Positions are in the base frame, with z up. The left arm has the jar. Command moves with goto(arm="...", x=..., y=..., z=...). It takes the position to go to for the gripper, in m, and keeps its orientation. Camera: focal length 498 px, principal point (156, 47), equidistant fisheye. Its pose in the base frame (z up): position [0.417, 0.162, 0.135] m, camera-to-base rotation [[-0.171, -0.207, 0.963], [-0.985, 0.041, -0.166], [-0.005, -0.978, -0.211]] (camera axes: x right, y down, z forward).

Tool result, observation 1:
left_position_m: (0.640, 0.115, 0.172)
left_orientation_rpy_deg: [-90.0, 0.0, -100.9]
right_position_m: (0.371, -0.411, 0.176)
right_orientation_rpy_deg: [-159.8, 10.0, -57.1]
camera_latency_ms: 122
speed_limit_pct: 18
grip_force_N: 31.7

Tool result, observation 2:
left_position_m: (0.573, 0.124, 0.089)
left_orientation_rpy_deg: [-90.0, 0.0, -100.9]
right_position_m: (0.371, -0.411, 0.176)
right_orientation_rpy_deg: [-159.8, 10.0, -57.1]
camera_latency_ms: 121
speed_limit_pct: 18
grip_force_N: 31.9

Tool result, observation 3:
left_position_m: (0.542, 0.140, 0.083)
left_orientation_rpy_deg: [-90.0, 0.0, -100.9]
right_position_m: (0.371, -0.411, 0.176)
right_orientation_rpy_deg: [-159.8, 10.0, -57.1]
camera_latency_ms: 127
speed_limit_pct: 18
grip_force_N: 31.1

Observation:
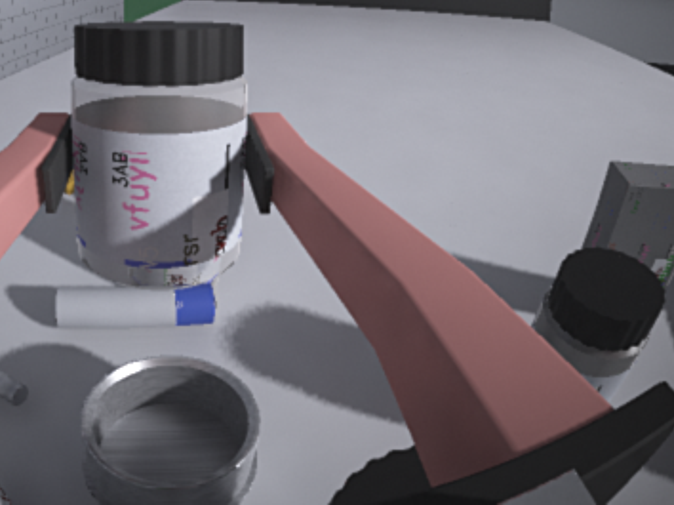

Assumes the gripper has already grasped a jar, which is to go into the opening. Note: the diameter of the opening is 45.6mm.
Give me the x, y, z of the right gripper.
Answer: (0.371, -0.411, 0.176)
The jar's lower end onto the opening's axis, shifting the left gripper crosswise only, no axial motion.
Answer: goto(arm="left", x=0.518, y=0.141, z=0.083)
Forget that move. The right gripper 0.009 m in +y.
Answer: goto(arm="right", x=0.371, y=-0.402, z=0.176)
